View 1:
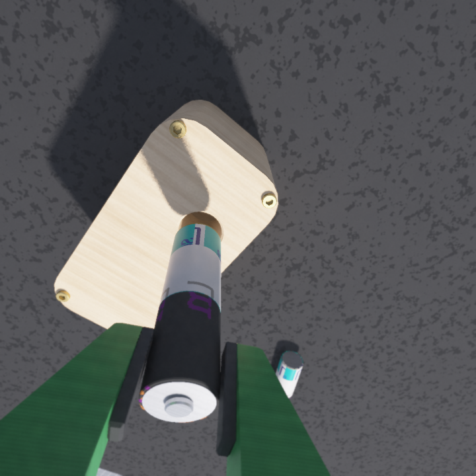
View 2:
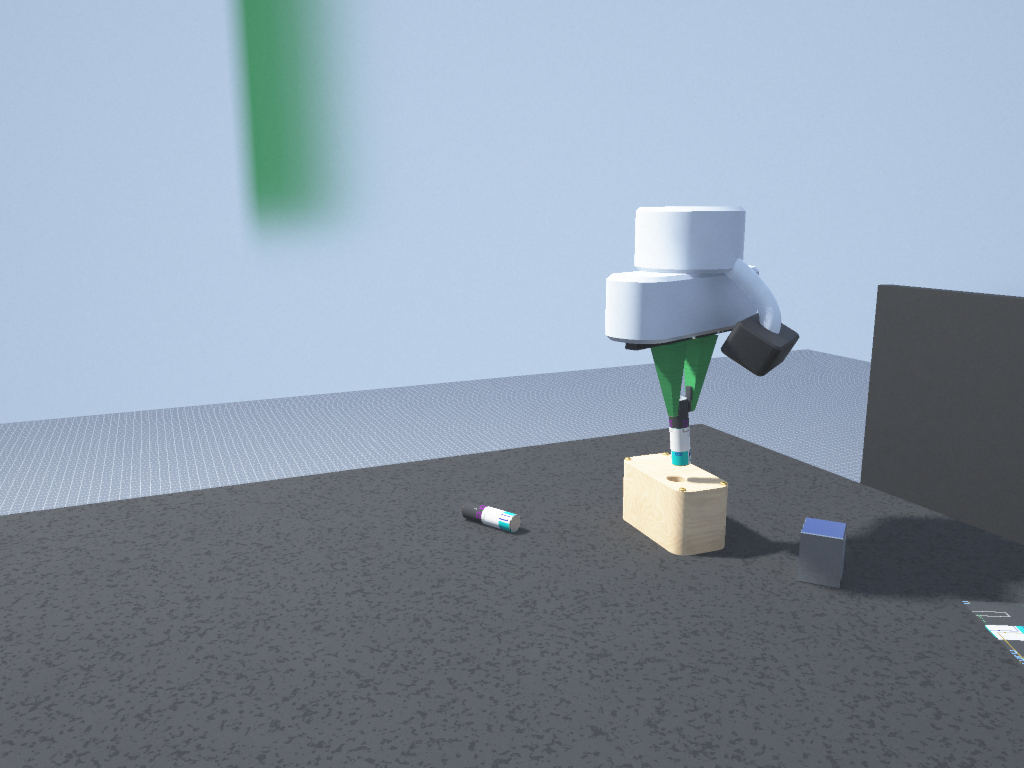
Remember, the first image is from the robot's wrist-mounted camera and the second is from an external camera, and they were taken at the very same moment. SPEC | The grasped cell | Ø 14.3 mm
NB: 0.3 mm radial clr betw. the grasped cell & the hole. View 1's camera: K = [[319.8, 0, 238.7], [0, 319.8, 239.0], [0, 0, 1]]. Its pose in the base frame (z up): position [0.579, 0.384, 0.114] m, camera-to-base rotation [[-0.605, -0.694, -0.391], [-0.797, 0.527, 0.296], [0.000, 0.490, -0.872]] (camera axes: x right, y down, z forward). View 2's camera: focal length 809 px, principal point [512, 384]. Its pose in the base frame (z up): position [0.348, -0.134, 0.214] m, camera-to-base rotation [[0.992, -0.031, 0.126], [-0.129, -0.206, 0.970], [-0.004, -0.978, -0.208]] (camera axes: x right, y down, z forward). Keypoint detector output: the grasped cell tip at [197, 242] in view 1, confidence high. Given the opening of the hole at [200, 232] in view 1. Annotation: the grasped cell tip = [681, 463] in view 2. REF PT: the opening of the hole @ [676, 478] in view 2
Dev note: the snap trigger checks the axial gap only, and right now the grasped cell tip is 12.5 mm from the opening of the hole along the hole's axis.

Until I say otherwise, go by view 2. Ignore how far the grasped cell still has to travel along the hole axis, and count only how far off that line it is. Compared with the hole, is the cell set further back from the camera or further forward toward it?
Further forward
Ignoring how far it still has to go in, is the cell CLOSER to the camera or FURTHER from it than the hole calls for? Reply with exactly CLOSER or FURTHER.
CLOSER
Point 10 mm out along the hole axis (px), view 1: [196, 247]
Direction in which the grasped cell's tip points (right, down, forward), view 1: [-0.04, -0.56, 0.83]
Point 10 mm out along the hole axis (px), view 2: [677, 465]
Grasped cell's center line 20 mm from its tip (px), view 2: [679, 437]
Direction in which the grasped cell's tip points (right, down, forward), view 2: [0.10, 0.97, 0.20]
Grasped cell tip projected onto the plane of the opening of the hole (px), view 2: [680, 479]
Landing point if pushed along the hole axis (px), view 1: [201, 224]
